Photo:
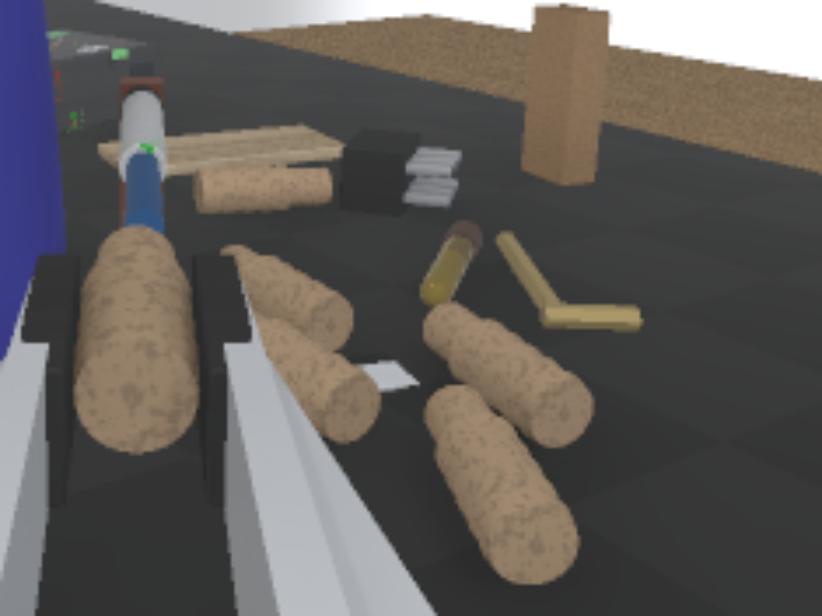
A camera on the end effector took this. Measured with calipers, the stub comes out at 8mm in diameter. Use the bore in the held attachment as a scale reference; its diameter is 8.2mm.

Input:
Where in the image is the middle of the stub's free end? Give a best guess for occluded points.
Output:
[144, 228]
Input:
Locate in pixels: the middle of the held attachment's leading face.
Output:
[136, 262]
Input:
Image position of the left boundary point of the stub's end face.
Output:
[124, 228]
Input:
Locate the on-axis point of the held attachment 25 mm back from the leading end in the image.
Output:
[136, 318]
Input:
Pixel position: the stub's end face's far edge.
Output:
[144, 247]
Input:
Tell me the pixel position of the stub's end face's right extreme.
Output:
[164, 228]
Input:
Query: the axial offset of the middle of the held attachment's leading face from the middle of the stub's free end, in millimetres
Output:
19.9 mm
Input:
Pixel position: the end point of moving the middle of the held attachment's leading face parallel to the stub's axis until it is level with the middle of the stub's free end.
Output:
[136, 227]
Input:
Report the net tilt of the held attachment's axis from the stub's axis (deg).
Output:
0.0 deg
